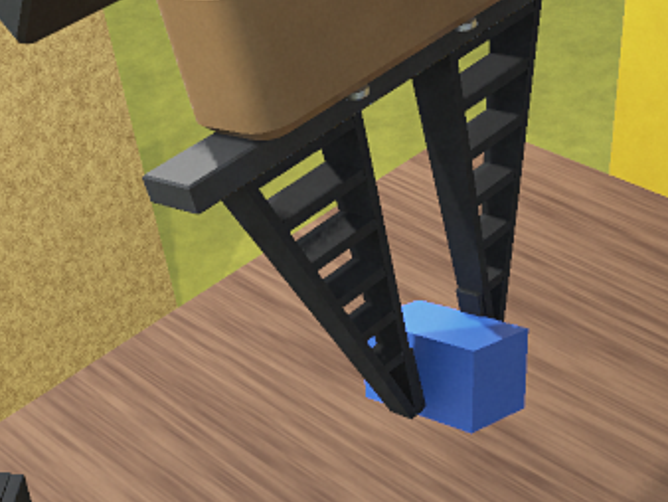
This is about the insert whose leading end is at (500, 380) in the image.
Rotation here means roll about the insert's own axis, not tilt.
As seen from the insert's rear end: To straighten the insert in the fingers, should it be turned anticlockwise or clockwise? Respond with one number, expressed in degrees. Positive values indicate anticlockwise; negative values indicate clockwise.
-17
